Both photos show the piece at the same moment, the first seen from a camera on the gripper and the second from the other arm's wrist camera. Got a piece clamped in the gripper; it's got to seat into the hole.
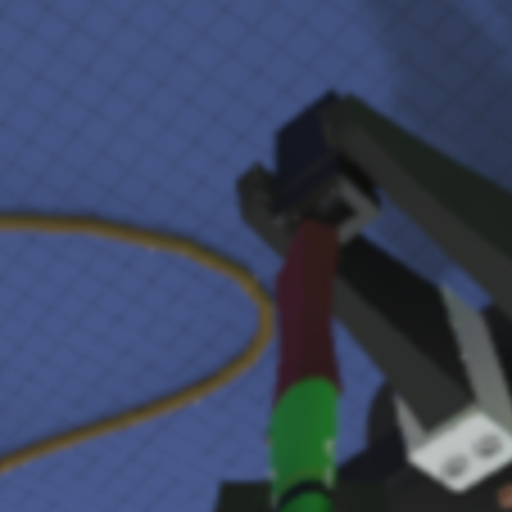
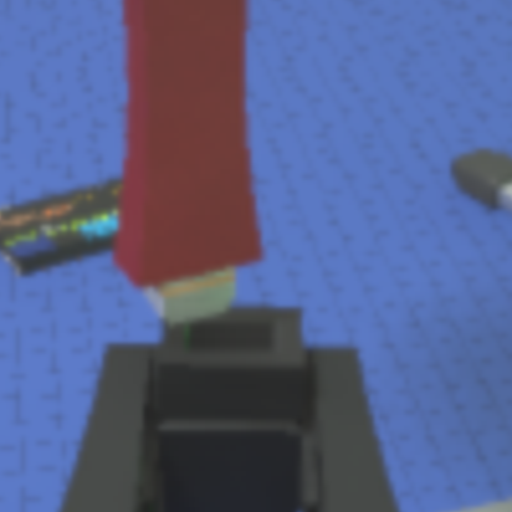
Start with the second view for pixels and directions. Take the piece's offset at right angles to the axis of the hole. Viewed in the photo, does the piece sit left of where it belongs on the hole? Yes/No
Yes

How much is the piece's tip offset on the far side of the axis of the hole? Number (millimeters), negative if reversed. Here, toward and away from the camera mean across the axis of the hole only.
0.3

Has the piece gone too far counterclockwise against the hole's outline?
Yes

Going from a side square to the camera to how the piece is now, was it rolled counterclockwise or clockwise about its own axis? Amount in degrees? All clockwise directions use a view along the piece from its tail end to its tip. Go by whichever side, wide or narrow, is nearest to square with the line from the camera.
Can't tell exactly from this view: somewhere between 18 degrees counterclockwise and 47 degrees counterclockwise. I'd look again from closer, or from another side.

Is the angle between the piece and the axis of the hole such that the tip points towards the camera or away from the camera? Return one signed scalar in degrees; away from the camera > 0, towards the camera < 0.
-2
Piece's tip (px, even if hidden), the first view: (307, 239)
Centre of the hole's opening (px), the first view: (327, 217)
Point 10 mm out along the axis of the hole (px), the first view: (329, 252)
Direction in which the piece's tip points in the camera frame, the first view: [-0.03, -0.62, 0.79]
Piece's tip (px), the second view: (189, 310)
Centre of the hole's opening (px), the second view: (231, 334)
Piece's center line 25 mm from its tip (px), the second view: (186, 64)
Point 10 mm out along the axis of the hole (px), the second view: (233, 244)
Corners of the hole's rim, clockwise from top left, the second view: (188, 318), (275, 320), (276, 350), (187, 349)
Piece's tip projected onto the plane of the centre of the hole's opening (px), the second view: (189, 332)
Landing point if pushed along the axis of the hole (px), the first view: (306, 230)

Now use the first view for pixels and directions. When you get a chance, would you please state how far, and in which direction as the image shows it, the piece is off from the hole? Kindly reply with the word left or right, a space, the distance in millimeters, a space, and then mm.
left 3.4 mm

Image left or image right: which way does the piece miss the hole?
Image left
